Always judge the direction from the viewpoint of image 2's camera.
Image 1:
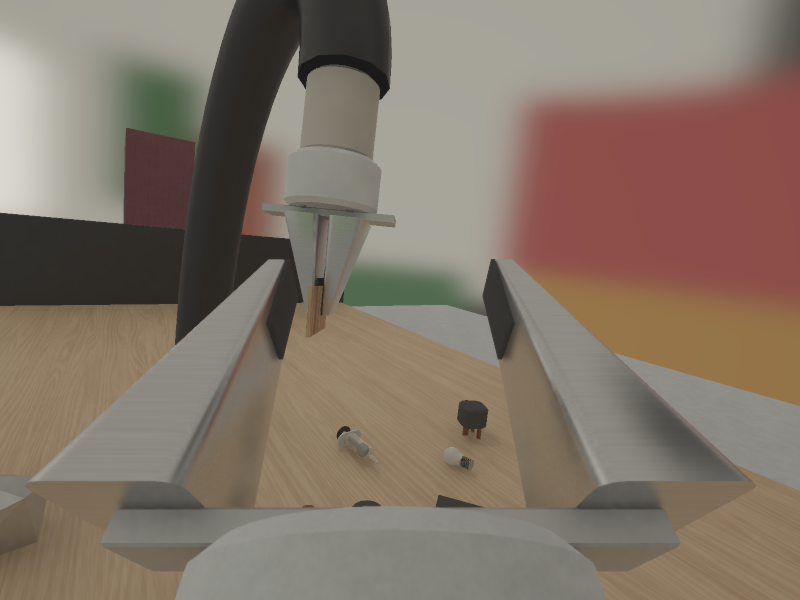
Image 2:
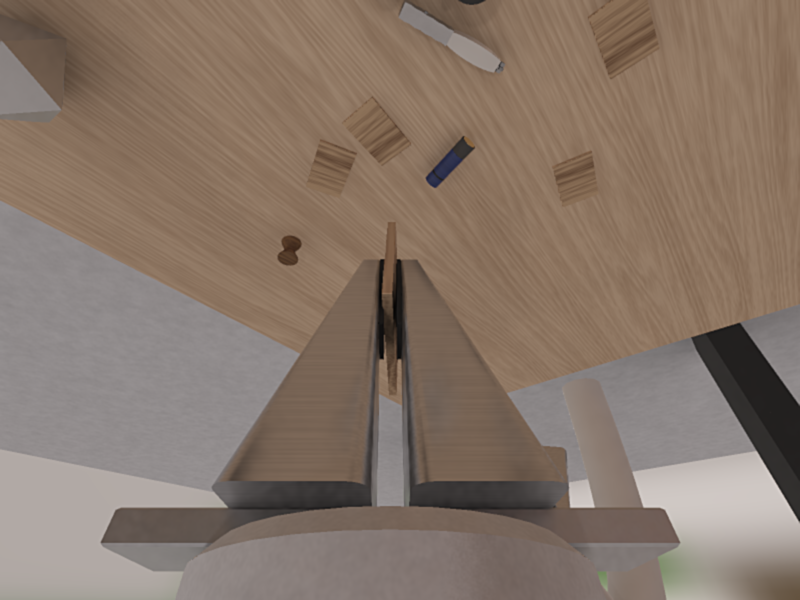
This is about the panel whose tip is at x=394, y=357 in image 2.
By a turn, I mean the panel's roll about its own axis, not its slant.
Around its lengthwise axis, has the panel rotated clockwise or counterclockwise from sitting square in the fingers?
Clockwise
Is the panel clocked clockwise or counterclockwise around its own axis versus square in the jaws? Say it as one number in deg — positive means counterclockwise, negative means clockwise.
-2.4
